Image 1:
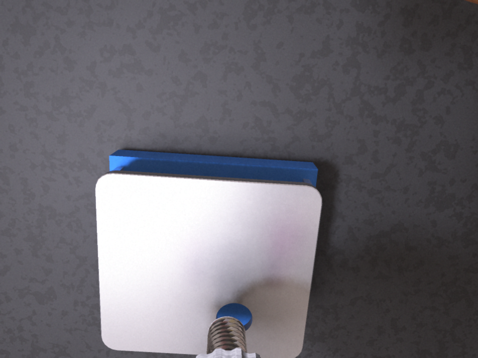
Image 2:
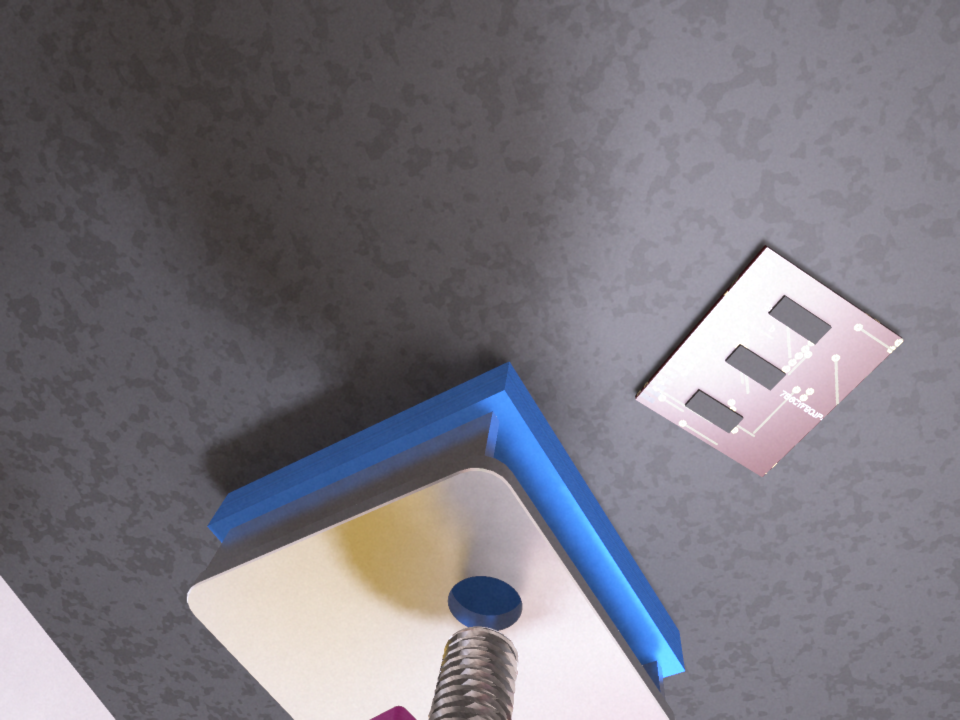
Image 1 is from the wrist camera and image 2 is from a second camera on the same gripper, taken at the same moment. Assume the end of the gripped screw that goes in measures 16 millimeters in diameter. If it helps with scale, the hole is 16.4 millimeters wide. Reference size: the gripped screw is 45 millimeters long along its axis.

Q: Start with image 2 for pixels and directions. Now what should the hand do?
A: Tilt the gripped screw's back end 2° to the far side, pivoting on its tip. Shift the gripped screw 0.9 mm left and 3.2 mm to the near side. Then slide it straight in.
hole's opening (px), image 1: [234, 318]
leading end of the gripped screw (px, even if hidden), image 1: [226, 331]
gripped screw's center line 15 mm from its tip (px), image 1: [227, 356]
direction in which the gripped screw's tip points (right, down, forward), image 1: [-0.05, -0.28, 0.96]
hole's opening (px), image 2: [484, 604]
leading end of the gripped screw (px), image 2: [482, 653]
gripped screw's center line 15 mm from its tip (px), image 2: [471, 713]
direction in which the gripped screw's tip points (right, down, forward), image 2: [0.14, -0.43, 0.89]
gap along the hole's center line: 10.4 mm
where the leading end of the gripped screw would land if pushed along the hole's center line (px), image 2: [487, 615]
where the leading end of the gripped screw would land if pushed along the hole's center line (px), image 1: [227, 316]
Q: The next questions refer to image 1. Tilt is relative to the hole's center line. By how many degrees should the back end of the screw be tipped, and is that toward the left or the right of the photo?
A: 3°, toward the left.
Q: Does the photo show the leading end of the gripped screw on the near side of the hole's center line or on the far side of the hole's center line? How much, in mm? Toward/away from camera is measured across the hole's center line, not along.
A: near side, 1.2 mm
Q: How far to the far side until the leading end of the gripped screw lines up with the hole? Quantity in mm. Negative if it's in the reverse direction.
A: 1.2
